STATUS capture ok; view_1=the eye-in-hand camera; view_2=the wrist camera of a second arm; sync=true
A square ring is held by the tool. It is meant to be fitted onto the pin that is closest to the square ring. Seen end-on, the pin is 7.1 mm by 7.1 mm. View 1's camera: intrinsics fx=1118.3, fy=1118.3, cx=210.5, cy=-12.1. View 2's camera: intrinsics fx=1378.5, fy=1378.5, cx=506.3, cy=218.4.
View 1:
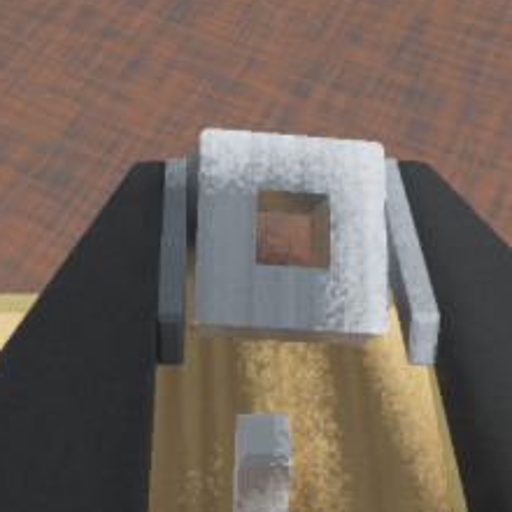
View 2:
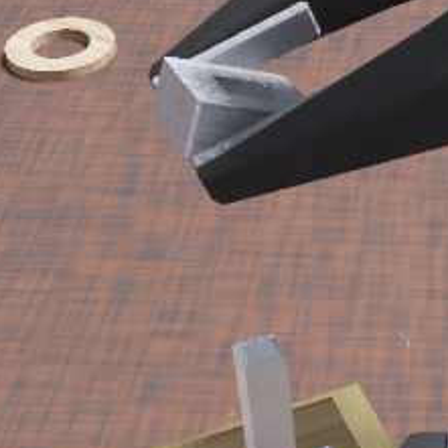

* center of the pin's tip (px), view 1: (264, 435)
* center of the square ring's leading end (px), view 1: (274, 247)
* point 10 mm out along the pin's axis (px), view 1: (266, 397)
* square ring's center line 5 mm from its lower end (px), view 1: (285, 237)
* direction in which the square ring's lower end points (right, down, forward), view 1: [-0.16, 0.42, 0.89]
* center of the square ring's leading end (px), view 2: (230, 143)
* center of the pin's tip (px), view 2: (258, 347)
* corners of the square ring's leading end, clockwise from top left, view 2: (149, 111), (270, 128), (312, 176), (184, 161)
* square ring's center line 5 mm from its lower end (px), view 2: (237, 112)
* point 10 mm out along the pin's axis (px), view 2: (253, 302)
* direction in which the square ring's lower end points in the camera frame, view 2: [-0.30, 0.91, 0.31]
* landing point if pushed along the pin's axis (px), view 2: (255, 349)
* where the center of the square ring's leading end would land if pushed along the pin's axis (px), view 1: (263, 431)

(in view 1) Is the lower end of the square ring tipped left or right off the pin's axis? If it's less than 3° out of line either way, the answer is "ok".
left

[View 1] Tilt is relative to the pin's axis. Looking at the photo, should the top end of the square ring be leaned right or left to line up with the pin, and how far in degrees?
Left, 11°

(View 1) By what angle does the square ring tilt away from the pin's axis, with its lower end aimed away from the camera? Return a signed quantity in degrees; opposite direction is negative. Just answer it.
22

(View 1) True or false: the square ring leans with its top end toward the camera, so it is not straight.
True

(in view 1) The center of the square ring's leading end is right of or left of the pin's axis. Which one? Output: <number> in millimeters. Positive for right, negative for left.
-0.2

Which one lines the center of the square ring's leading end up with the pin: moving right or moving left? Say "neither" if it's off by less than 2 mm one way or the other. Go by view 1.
neither

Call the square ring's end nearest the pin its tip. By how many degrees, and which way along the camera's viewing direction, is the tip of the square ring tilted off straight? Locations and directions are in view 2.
15° toward the camera

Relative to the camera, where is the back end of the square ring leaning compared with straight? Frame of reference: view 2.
Away from the camera

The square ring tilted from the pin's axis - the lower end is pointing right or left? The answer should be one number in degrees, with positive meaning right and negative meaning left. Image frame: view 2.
-20

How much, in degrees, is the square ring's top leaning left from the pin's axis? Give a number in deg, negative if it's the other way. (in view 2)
-20
